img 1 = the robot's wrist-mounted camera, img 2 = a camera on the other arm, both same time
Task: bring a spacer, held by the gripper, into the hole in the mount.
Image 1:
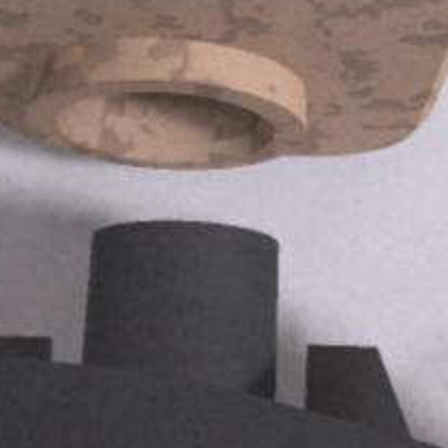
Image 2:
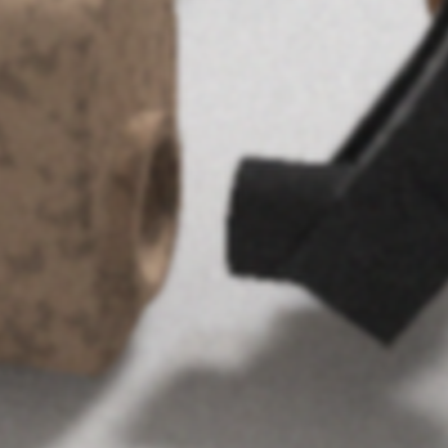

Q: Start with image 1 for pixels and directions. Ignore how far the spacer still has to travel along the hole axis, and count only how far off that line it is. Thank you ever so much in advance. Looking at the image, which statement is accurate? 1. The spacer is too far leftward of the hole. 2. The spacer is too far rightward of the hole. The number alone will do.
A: 2
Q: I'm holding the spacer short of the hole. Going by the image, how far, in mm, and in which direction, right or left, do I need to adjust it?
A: 2.5 mm, left
